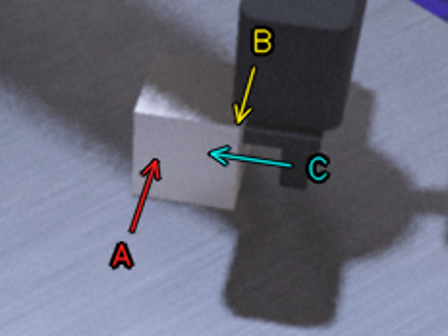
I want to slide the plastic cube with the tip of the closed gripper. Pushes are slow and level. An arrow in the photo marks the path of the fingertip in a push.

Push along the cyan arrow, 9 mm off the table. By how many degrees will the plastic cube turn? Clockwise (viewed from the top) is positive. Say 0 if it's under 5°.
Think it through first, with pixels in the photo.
The push goes from (290, 165) to (211, 153).
In the photo, it goes mostly left.
The center of mass is at (194, 130). Projected to the push's height, it's at (193, 151).
The push's line passes through the center of mass.
Pushing left, through the center of mass, slides it with almost no turn.
Answer: 0
